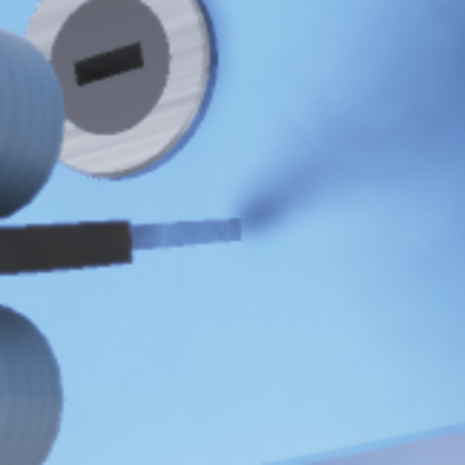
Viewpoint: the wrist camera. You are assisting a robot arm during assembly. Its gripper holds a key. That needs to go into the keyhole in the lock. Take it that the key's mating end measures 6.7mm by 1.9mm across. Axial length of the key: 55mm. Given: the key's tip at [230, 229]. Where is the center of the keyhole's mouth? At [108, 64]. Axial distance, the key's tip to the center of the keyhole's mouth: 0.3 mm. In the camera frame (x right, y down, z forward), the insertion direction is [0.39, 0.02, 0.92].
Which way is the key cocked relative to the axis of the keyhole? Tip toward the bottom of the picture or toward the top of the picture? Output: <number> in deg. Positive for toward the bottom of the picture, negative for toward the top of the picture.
-8
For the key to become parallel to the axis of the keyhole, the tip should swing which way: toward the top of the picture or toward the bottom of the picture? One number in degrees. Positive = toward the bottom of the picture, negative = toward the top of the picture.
8
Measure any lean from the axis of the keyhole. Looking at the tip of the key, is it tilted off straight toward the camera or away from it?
Away
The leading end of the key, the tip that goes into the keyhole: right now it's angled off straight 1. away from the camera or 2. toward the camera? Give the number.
1
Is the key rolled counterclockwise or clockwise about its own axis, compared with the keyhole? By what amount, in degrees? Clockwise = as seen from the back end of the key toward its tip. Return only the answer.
clockwise, 11°
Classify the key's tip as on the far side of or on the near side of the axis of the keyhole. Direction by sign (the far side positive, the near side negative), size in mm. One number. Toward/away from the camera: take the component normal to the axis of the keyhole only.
-16.7
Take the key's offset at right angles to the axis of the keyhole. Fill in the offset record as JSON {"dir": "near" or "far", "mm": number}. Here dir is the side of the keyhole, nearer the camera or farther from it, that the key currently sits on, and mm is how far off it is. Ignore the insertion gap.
{"dir": "near", "mm": 16.7}
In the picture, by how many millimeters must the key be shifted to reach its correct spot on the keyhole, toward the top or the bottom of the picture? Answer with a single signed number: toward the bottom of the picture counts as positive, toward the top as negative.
-10.9 mm
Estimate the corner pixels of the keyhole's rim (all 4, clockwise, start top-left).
[73, 62], [140, 41], [144, 66], [77, 87]
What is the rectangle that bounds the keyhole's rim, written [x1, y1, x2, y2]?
[73, 41, 144, 87]
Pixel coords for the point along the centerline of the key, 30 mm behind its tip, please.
[37, 244]
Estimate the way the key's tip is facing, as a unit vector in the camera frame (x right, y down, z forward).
[0.35, -0.13, 0.93]
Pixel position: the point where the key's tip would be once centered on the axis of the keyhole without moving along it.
[106, 63]
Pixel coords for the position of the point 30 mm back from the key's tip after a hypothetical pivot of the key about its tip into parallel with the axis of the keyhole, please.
[23, 182]
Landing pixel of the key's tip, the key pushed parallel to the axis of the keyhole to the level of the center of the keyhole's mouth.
[232, 230]
